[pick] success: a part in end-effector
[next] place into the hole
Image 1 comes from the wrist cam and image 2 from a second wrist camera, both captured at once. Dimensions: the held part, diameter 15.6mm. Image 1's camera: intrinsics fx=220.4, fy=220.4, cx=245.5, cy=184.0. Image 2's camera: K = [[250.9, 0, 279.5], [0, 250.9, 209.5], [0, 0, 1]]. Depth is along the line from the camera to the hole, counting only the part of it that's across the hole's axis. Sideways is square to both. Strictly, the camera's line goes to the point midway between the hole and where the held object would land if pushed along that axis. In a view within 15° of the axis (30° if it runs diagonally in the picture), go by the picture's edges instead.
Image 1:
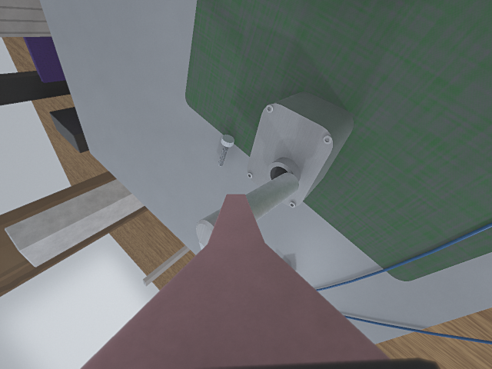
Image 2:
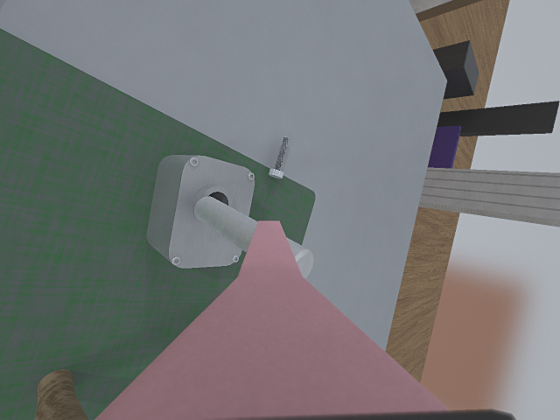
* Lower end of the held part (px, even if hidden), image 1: (289, 182)
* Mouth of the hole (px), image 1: (280, 177)
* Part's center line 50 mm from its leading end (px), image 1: (246, 210)
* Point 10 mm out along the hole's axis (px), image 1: (272, 183)
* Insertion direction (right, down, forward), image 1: [0.61, -0.45, 0.65]
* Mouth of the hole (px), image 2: (216, 205)
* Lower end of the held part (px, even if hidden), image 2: (205, 207)
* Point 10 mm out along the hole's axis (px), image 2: (225, 207)
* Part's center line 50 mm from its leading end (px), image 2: (256, 239)
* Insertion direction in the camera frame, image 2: [-0.68, -0.17, 0.71]
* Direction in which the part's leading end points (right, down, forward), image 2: [-0.69, -0.31, 0.66]
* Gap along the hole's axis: 2 mm
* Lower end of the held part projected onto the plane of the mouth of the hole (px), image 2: (203, 207)
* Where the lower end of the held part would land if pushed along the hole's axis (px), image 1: (291, 181)
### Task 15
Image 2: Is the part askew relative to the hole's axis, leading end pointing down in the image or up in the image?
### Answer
Up
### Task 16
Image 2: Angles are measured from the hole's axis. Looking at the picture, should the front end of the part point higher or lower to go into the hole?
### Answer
lower
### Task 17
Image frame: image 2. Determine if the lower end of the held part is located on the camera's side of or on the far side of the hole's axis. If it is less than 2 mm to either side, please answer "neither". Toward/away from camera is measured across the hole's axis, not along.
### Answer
Camera's side
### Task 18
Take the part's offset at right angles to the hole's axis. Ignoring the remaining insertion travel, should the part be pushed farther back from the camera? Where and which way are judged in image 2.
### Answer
Yes.
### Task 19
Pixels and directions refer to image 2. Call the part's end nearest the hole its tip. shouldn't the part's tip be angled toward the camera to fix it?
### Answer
no
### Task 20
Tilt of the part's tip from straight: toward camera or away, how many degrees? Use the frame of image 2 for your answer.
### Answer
Toward, 5°
